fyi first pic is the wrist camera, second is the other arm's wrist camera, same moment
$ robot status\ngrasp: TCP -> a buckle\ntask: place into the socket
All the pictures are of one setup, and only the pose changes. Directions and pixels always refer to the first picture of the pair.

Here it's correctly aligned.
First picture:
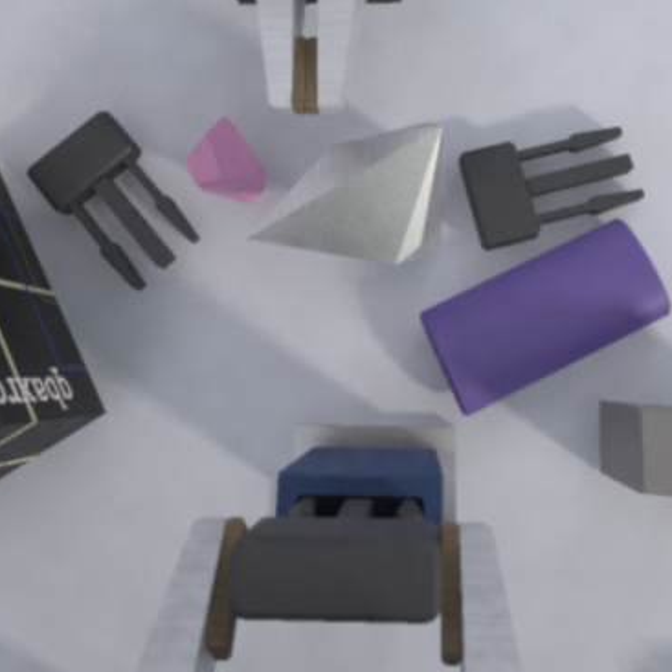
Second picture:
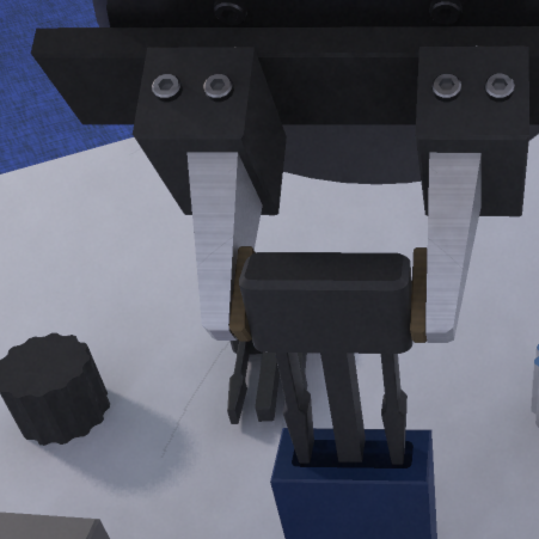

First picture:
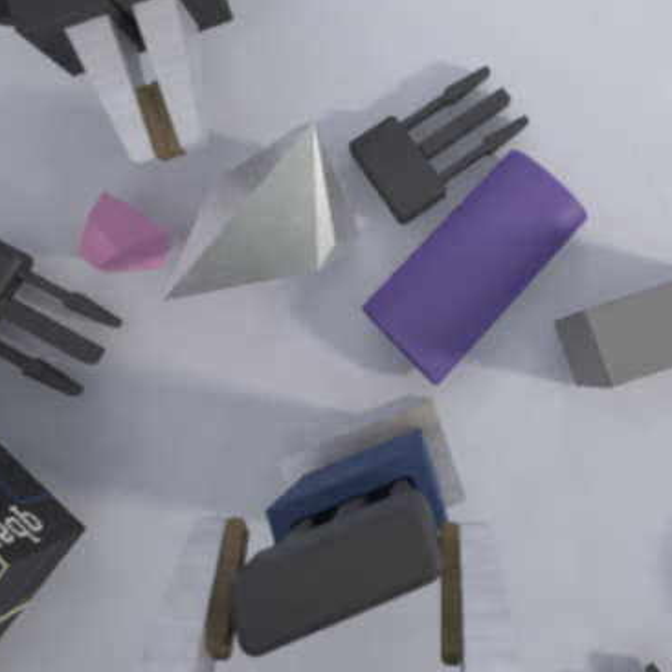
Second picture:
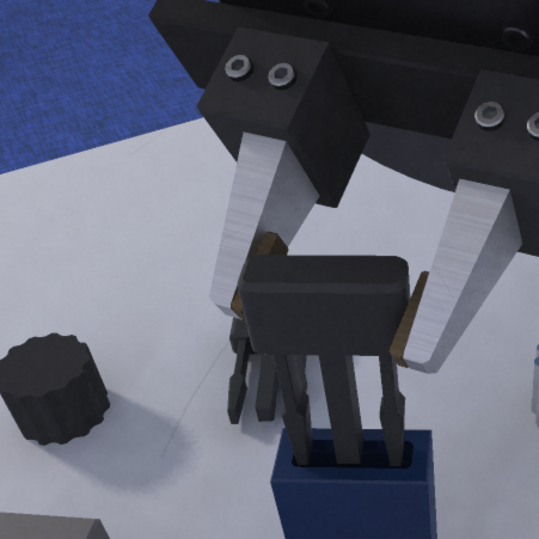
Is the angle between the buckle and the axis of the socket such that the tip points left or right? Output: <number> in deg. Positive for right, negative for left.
0.0
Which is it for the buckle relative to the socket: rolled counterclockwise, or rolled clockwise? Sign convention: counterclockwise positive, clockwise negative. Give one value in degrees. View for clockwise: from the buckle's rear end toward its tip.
0.0
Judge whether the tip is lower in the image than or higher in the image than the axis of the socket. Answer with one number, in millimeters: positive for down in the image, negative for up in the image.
-0.1
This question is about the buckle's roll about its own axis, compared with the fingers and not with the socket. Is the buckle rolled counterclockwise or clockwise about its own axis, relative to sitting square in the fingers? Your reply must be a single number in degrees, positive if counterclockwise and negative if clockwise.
21.1
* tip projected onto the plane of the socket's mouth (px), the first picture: x=358, y=517
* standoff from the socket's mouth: 0.1 mm
